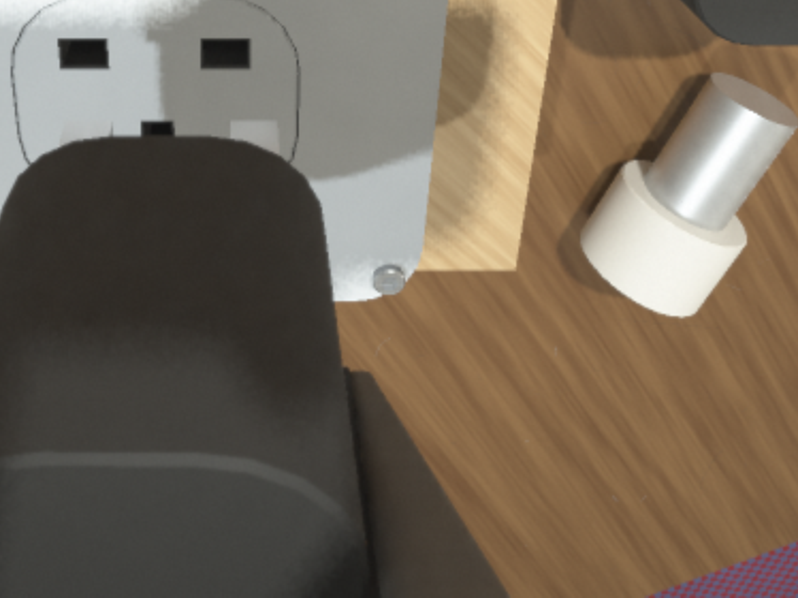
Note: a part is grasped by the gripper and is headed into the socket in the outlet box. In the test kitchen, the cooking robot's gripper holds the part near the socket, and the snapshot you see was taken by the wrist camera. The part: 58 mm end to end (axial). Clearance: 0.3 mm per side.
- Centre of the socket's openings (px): (156,106)
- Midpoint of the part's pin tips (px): (174,188)
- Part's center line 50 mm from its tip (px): (139,541)
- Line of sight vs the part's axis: 38°
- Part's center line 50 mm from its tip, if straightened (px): (139,541)
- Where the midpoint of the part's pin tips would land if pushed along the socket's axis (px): (182,108)
